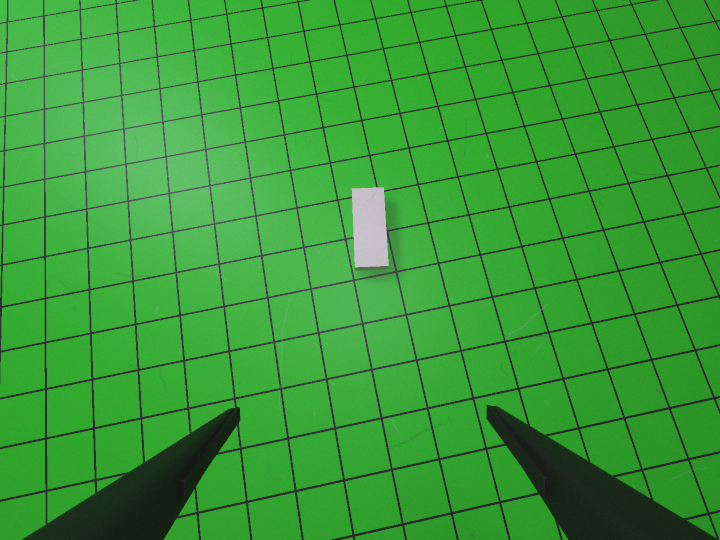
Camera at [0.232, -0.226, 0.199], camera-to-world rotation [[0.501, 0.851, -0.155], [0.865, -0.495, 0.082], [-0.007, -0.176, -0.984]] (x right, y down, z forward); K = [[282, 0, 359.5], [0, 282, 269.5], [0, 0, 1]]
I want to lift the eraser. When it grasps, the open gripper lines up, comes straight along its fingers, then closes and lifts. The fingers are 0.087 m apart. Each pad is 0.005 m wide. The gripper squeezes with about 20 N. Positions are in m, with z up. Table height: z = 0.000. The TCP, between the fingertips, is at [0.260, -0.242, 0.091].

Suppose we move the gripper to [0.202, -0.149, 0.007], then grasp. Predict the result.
A finger hits the eraser on the way in.

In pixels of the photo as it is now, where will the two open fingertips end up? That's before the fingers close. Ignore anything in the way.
[373, 229] and [496, 227]

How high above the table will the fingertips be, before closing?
0.007 m

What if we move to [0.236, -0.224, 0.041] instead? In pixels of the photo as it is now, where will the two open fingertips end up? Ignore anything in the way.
[289, 327] and [448, 325]

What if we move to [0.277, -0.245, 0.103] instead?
[240, 484] and [526, 481]
